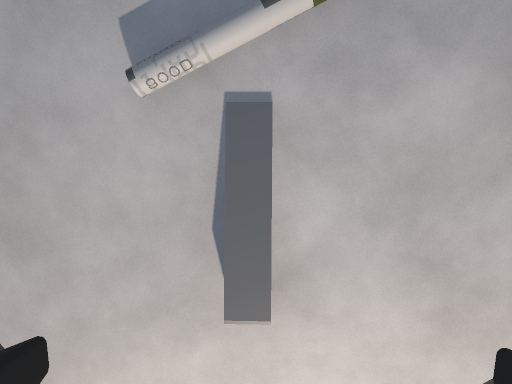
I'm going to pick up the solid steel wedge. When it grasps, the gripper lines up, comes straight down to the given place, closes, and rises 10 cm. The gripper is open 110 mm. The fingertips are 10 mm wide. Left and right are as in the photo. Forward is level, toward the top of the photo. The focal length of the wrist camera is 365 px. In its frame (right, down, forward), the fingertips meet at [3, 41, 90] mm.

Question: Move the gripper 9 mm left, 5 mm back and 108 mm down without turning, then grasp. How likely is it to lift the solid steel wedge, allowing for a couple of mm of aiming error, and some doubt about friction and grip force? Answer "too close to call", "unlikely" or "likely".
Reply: too close to call
